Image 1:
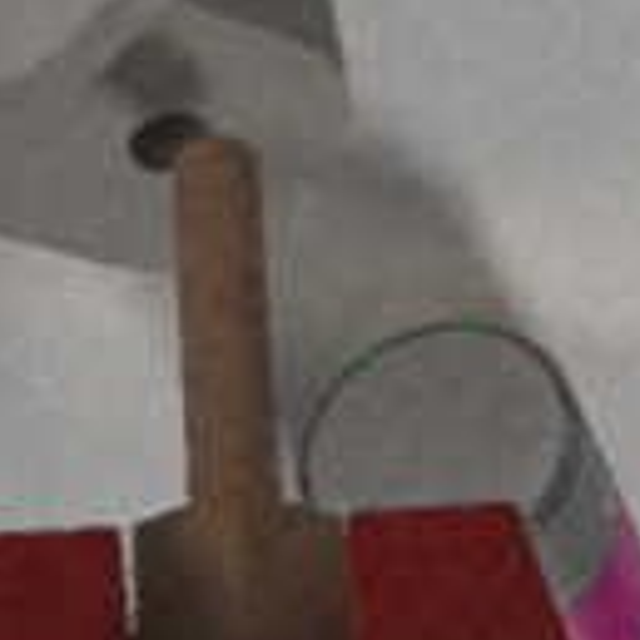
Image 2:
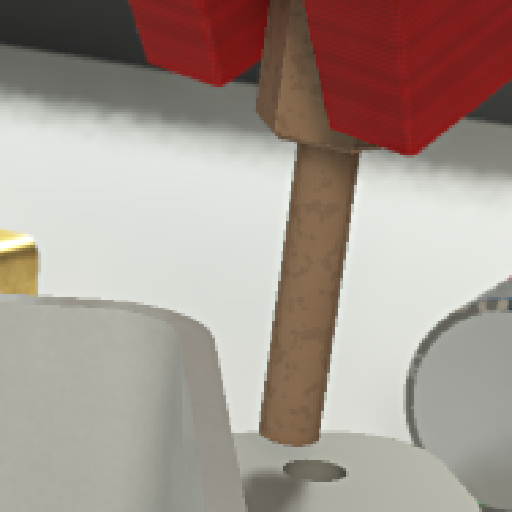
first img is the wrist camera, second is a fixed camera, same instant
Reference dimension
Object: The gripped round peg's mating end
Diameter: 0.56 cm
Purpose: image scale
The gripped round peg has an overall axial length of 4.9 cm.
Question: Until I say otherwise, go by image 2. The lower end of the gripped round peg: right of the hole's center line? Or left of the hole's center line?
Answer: Left

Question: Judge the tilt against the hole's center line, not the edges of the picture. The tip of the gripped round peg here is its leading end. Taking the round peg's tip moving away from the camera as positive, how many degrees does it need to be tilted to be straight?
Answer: -3°

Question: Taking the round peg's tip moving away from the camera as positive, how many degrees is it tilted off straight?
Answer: 3°

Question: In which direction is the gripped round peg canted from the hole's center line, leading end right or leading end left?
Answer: Left
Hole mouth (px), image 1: [172, 144]
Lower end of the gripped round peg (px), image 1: [216, 164]
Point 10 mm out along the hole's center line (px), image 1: [189, 268]
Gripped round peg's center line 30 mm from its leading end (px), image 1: [239, 572]
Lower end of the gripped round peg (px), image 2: [288, 433]
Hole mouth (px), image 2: [314, 470]
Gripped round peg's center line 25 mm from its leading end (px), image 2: [326, 168]
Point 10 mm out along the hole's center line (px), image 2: [324, 365]
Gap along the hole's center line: 3.0 mm
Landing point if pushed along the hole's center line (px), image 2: [286, 464]
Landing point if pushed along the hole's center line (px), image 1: [210, 128]

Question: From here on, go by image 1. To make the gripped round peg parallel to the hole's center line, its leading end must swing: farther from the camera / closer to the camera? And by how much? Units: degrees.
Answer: 0°

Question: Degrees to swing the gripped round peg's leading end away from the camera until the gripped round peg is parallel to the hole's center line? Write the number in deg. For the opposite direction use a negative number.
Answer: 0
